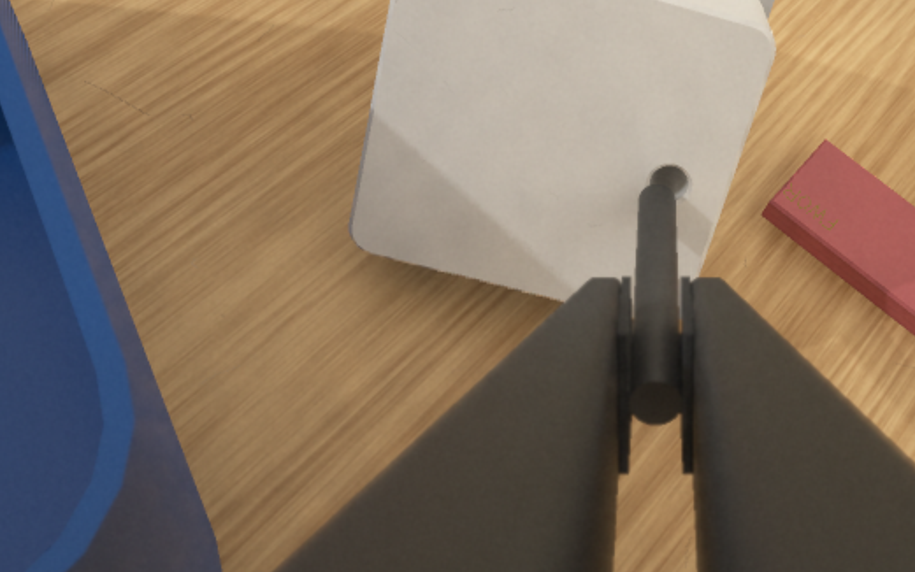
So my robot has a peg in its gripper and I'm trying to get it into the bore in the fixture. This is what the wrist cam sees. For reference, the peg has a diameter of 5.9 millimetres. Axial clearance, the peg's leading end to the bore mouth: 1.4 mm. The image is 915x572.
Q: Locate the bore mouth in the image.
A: [668, 185]
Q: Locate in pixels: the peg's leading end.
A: [657, 200]
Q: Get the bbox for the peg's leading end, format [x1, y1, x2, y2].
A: [638, 183, 675, 217]
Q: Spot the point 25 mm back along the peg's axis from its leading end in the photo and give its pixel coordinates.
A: [656, 276]
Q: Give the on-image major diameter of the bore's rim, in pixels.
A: 39 px
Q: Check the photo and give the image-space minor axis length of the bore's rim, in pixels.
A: 35 px
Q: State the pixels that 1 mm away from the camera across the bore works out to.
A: 5.7
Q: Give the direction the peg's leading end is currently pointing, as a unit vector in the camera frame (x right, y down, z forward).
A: [0.00, -0.41, 0.91]
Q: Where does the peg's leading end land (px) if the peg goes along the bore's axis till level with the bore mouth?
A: [657, 197]
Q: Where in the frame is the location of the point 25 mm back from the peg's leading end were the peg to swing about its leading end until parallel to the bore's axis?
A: [656, 276]
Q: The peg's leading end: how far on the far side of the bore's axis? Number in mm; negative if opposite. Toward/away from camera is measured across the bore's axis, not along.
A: 2.1
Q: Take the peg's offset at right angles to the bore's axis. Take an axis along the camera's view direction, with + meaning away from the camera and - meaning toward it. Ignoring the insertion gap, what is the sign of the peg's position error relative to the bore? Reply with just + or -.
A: +
